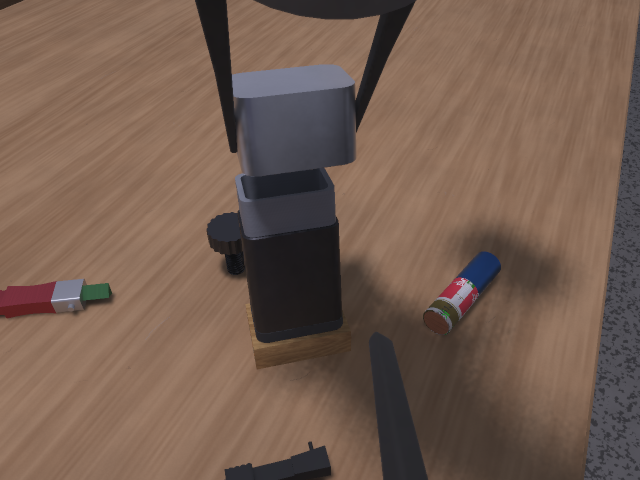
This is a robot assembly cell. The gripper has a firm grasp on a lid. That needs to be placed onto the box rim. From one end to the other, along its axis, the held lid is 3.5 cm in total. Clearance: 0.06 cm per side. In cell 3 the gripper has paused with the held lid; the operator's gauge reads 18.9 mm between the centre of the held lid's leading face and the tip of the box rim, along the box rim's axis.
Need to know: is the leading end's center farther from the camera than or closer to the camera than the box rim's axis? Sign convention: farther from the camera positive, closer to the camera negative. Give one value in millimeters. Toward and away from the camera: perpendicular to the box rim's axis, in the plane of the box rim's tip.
-11.0
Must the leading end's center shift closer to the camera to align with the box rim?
No
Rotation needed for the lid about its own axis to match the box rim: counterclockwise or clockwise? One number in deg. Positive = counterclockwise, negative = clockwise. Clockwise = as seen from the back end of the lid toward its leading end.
0
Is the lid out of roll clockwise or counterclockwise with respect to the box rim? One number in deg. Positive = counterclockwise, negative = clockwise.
0
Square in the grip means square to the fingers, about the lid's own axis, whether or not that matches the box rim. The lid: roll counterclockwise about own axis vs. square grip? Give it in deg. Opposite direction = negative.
0
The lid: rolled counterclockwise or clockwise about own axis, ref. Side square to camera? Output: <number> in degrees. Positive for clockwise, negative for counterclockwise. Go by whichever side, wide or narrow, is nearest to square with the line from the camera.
-9
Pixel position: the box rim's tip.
[283, 181]
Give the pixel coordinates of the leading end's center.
[295, 154]
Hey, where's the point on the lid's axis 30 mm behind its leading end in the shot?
[289, 90]
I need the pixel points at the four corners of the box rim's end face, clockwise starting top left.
[234, 174], [321, 162], [336, 189], [240, 203]
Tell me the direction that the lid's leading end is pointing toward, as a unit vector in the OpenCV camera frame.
[0.04, 0.85, 0.53]
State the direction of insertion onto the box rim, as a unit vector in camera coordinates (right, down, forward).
[0.04, 0.85, 0.53]
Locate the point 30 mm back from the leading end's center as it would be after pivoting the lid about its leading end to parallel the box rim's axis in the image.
[289, 90]
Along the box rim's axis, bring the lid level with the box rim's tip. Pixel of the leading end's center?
[297, 190]
